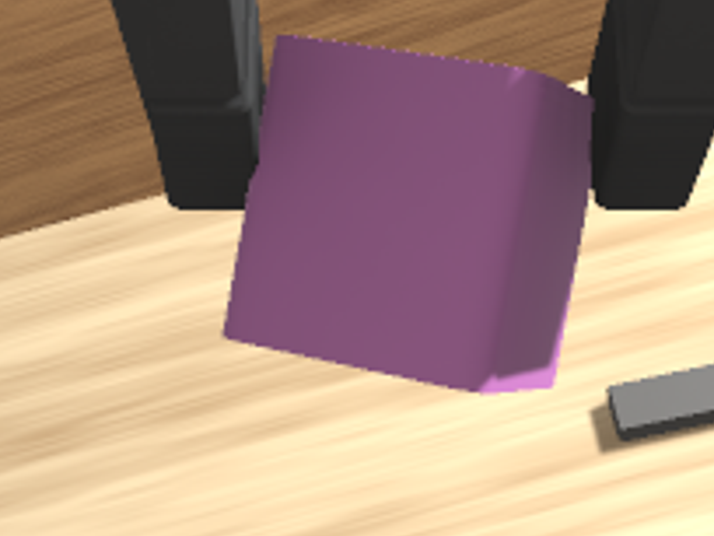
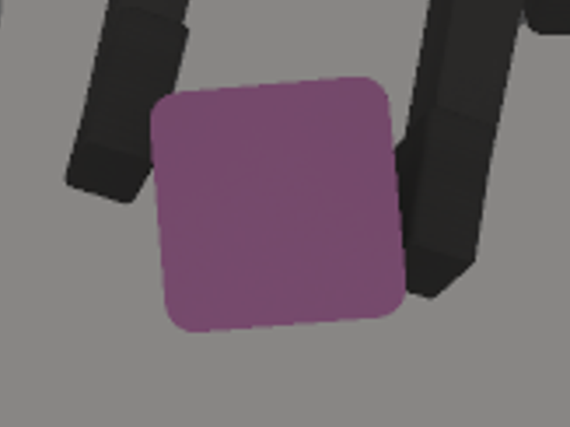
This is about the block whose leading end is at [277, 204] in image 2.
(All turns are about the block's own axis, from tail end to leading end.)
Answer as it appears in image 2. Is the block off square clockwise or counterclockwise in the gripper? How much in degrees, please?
Counterclockwise, 22°
